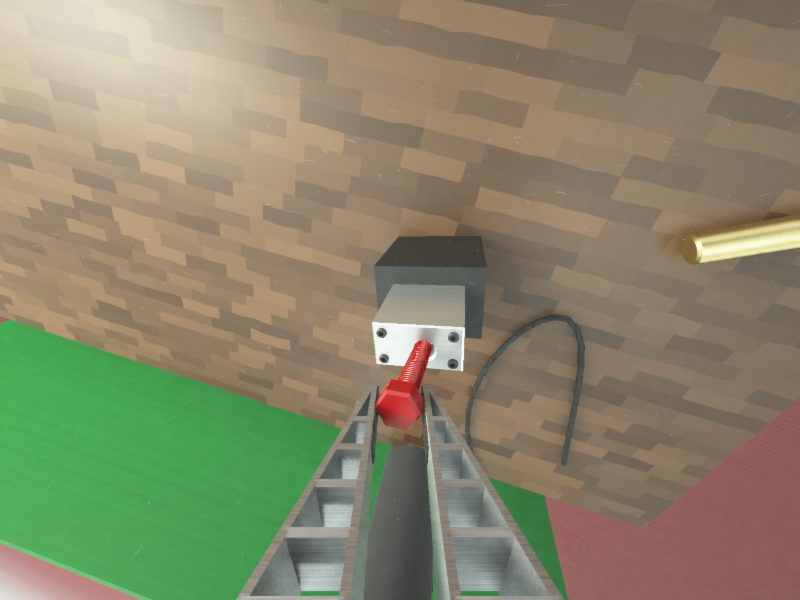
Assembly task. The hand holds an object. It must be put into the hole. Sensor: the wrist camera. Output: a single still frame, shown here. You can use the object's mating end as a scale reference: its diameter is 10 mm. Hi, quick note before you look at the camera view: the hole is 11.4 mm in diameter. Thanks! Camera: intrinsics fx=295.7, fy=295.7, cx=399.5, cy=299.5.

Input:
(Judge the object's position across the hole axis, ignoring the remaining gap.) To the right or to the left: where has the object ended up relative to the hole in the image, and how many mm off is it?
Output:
To the left, 1 mm
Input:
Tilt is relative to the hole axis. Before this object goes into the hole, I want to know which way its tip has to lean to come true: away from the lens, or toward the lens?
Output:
Toward the lens
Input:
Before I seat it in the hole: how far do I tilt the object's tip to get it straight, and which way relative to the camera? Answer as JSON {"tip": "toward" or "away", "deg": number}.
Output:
{"tip": "toward", "deg": 10}
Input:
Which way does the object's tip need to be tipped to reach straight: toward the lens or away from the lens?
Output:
Toward the lens, by 10°.
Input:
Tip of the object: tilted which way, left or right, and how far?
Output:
4° to the right
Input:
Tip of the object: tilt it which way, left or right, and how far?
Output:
4° to the left
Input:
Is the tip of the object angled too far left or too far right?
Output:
Too far right
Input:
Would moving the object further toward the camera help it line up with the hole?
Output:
No
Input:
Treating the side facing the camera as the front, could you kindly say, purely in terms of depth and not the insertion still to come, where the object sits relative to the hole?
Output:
In front of it
